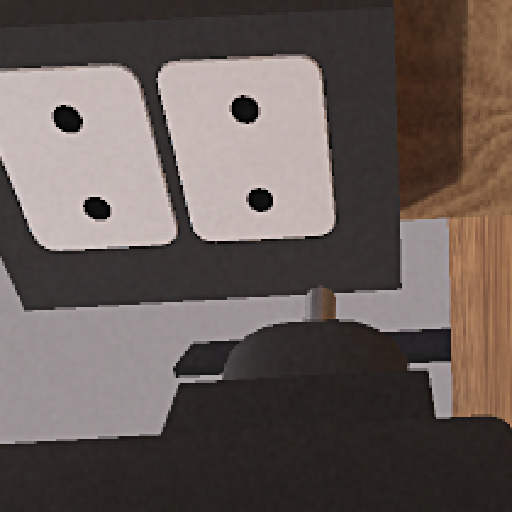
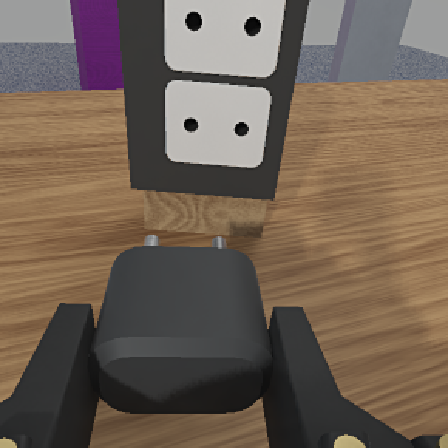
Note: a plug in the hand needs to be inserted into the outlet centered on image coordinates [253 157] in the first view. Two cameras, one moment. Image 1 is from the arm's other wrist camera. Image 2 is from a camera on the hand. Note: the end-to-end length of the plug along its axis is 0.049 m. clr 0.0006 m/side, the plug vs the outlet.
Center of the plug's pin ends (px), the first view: (326, 352)
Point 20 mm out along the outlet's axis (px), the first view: (243, 208)
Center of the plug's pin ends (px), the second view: (185, 241)
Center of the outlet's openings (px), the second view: (216, 127)
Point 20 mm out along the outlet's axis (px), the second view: (213, 147)
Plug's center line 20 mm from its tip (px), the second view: (184, 287)
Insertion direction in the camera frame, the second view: [0.04, -0.61, 0.79]
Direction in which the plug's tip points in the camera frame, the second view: [-0.05, -0.62, 0.79]
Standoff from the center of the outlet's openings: 55 mm
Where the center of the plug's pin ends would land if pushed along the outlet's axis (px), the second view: (199, 162)
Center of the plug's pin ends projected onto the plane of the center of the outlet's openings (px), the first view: (329, 178)
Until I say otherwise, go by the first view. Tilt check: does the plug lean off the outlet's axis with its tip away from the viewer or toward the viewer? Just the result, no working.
Away
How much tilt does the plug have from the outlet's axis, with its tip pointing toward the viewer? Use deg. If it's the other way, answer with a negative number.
-5
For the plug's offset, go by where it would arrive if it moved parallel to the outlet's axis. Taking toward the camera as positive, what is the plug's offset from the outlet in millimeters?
-2 mm
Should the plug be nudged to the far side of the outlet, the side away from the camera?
No
